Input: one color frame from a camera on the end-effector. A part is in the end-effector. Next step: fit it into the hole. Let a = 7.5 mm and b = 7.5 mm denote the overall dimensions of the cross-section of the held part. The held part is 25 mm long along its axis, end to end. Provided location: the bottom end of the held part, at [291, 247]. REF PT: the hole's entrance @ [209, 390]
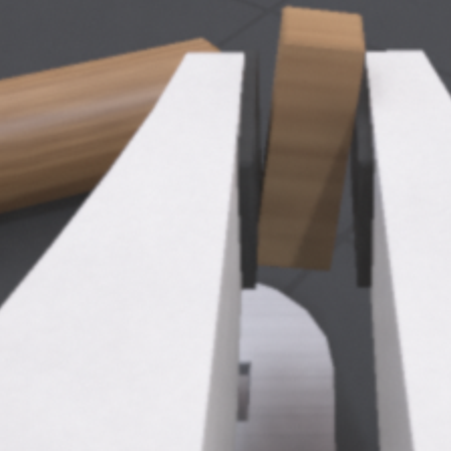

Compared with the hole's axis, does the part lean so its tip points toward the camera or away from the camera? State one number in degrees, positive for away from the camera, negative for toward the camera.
-4.7

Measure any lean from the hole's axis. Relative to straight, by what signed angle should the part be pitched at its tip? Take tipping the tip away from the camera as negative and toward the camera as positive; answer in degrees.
-4.7°
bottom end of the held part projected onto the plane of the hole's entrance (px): [291, 348]
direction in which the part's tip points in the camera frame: [-0.14, 0.91, 0.39]
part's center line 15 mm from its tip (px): [310, 118]
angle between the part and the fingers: 93.9°
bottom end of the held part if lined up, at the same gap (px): [205, 287]

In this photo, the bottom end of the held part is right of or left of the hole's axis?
right

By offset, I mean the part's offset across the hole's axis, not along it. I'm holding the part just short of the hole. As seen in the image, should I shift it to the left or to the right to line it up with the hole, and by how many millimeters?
To the left, 8 mm

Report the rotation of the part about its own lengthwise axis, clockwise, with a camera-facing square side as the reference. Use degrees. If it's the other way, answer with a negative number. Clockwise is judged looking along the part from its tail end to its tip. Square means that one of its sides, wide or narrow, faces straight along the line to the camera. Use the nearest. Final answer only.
-4.7
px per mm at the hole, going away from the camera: 7.4

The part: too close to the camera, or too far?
Too far

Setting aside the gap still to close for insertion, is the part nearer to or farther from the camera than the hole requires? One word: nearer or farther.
farther

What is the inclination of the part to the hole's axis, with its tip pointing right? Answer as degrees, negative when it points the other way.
-6.8

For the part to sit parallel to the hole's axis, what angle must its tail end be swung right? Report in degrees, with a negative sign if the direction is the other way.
-6.8
